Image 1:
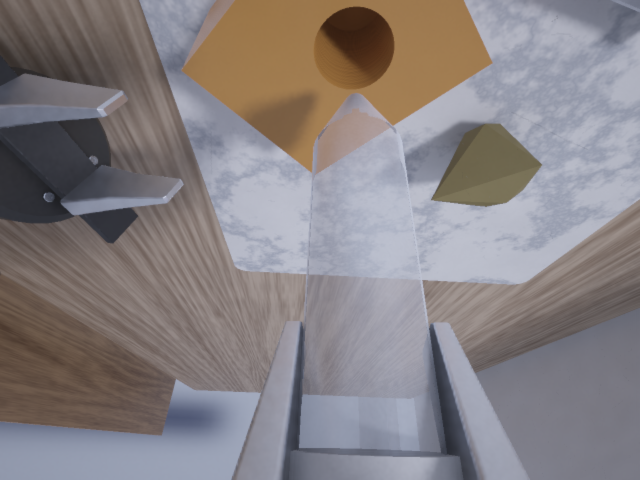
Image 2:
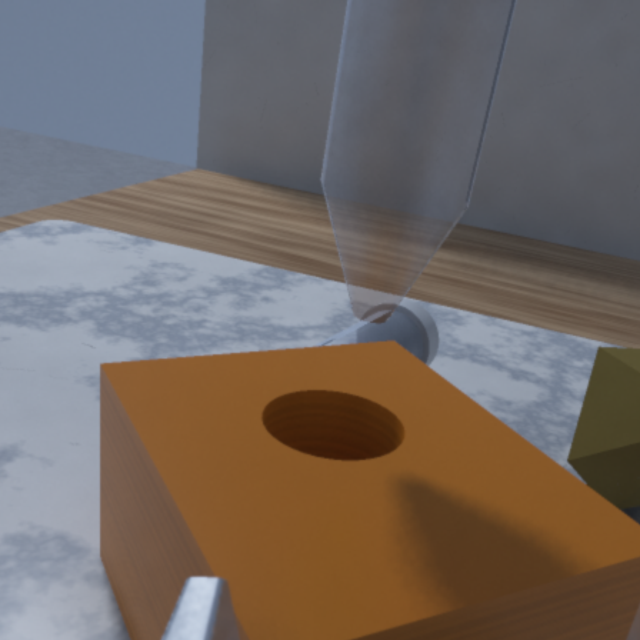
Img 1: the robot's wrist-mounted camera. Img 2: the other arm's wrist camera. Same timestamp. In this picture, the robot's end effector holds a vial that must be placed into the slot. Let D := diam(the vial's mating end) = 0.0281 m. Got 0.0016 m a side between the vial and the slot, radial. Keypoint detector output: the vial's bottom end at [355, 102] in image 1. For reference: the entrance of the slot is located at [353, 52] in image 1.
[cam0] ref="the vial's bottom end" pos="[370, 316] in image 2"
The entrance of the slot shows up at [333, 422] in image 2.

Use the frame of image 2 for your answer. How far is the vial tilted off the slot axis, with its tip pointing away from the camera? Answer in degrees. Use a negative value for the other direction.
0

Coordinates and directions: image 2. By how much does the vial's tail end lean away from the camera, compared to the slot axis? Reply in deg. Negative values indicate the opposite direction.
0

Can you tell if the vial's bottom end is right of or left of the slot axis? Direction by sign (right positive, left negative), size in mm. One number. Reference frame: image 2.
4.2

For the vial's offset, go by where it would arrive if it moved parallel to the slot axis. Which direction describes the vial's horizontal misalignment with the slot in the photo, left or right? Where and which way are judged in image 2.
Right

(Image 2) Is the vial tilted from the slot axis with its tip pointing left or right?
left

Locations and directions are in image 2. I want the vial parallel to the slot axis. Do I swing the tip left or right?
right

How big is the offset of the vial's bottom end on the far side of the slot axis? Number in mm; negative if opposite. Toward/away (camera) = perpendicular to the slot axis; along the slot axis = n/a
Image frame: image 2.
-0.4
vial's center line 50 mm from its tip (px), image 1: [360, 216]
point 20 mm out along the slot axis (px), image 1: [354, 82]
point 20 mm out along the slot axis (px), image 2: [346, 337]
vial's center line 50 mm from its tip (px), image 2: [421, 50]
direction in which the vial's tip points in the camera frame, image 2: [-0.16, 0.89, 0.43]
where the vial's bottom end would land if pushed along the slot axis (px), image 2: [352, 426]
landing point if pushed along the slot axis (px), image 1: [353, 63]

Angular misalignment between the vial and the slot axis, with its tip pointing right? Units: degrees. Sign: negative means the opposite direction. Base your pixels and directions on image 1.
0
